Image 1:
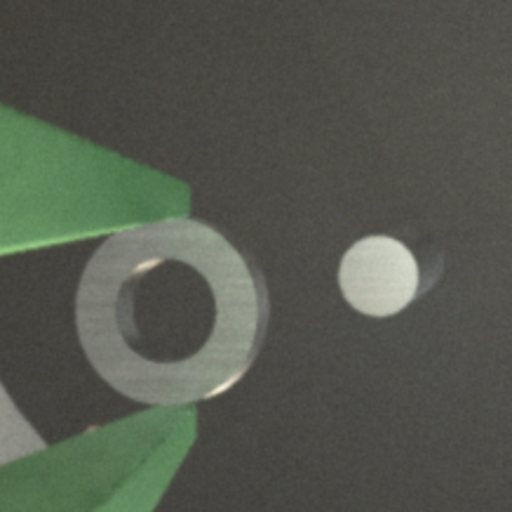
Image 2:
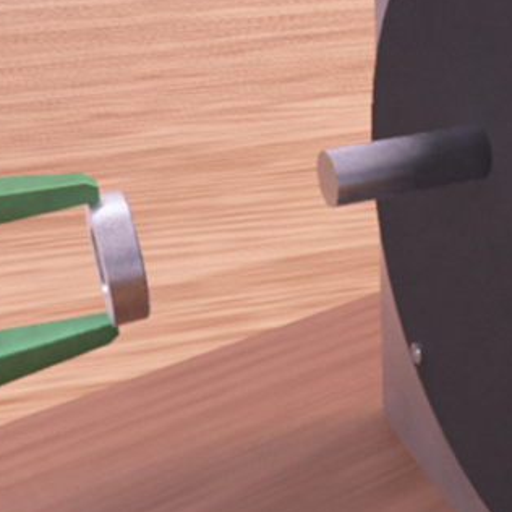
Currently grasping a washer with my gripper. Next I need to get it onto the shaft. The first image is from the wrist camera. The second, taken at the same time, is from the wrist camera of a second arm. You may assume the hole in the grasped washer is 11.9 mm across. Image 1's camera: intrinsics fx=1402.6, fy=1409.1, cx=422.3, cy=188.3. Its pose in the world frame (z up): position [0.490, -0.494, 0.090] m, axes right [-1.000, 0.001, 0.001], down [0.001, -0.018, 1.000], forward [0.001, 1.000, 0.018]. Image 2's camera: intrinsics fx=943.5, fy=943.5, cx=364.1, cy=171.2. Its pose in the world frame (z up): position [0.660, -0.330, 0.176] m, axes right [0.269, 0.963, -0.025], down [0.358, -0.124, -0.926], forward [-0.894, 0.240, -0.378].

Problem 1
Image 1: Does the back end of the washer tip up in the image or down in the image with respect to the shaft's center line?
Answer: Up
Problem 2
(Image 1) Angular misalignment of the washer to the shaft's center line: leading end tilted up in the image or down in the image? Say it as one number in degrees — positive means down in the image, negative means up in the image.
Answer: +2
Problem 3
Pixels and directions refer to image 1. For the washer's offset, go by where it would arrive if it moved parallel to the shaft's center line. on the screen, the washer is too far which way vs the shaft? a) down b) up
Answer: a
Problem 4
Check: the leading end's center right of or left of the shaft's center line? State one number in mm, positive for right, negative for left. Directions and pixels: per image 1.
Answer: -16.8
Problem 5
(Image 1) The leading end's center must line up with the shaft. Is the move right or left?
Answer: Right
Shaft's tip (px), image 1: [378, 276]
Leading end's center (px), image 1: [181, 307]
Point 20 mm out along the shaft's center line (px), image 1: [353, 288]
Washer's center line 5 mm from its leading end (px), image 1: [167, 310]
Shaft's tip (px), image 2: [327, 179]
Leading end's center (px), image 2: [134, 253]
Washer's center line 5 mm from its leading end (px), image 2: [103, 261]
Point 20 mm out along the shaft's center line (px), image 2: [226, 197]
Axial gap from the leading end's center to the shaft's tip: 39.8 mm
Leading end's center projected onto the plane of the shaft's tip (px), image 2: [360, 208]
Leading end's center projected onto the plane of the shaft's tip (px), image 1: [263, 279]
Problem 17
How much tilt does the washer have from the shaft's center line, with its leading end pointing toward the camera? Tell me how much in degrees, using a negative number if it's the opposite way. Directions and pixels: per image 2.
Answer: +1
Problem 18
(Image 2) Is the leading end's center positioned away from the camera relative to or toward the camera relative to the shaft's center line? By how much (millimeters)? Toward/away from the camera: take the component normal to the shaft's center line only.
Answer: 15.5 mm toward
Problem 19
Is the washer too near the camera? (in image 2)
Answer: Yes
